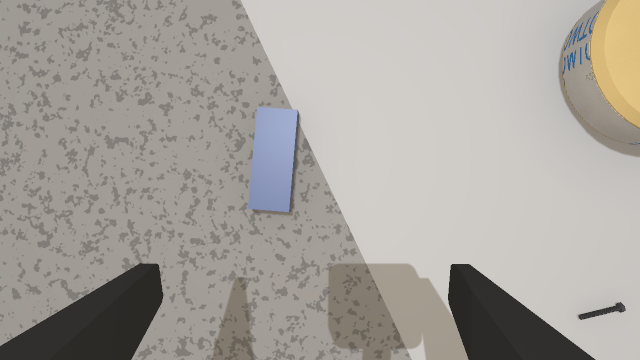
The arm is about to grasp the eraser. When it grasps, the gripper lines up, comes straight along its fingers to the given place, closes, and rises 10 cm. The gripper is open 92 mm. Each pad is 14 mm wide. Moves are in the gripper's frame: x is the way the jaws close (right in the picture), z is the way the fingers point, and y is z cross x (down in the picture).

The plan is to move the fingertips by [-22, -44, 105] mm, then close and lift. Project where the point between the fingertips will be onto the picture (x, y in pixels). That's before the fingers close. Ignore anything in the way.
[272, 100]

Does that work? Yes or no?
No
